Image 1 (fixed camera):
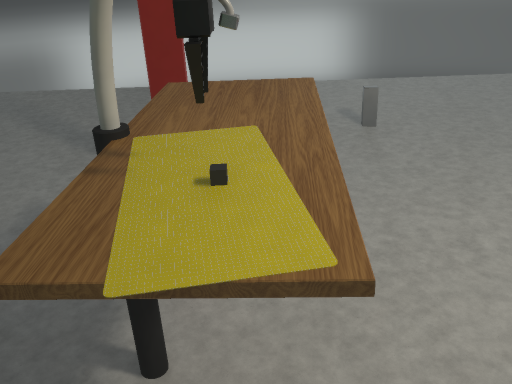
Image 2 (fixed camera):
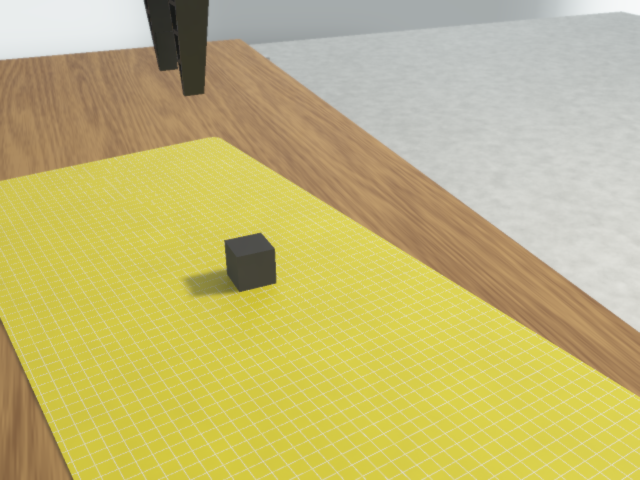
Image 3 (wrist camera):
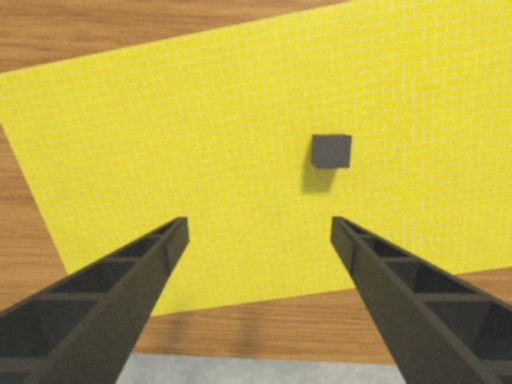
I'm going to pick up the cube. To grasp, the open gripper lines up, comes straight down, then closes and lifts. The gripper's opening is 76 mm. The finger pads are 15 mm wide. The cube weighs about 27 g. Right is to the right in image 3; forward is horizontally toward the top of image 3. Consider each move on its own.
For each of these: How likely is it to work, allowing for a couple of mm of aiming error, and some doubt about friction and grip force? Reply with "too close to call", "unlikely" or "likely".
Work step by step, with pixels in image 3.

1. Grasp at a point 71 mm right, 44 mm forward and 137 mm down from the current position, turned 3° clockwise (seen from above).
Open fingertips: (292, 130) and (367, 134)
Their height above the table: 9 mm
Way in: clear.
The fingers overlap it by 22 mm from their tips.
Width at the pads: 31 mm
Once gripped, the pads press on it head-on.
Weight: about 27 g
Center of mass: (329, 150), 15 mm horizontally from the middle of where it's gripped
The pads can hold that.
Answer: likely

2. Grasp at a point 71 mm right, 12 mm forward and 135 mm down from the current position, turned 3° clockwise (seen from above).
Open fingertips: (290, 162) and (363, 165)
Their height above the table: 12 mm
Way in: clear.
The fingers overlap it by 20 mm from their tips.
Width at the pads: 31 mm
Once gripped, the pads press on it head-on.
Weight: about 27 g
Center of mass: (329, 150), 13 mm horizontally from the middle of where it's gripped
The pads can hold that.
Answer: likely

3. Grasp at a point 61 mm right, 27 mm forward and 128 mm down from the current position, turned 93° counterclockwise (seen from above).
Open fingertips: (320, 110) and (320, 186)
Their height above the table: 19 mm
Way in: clear.
The fingers overlap it by 13 mm from their tips.
Width at the pads: 30 mm
Once gripped, the pads press on it head-on.
Weight: about 27 g
Center of mass: (329, 150), 11 mm horizontally from the middle of where it's gripped
The pads can hold that.
Answer: likely
